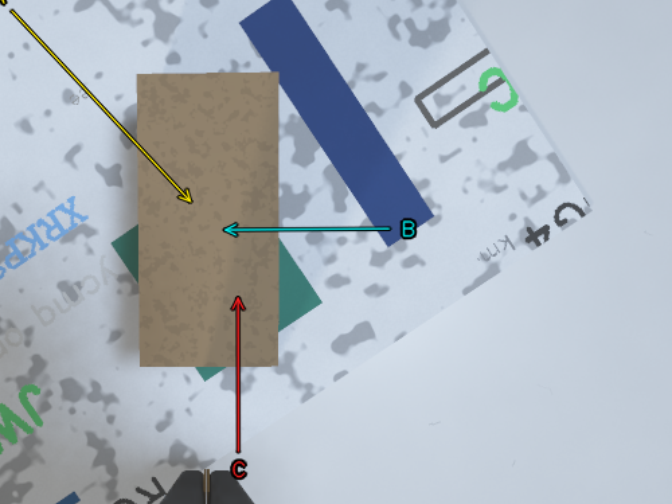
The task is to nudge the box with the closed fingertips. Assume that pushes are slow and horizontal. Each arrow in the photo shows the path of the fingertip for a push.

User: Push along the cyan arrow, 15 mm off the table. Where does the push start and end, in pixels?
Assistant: From (389, 228) to (225, 229)

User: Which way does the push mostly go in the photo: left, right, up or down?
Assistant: left

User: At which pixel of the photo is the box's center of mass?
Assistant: (207, 229)

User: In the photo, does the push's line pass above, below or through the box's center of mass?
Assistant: Through it

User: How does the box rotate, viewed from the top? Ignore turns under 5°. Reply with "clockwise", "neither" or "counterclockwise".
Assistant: neither
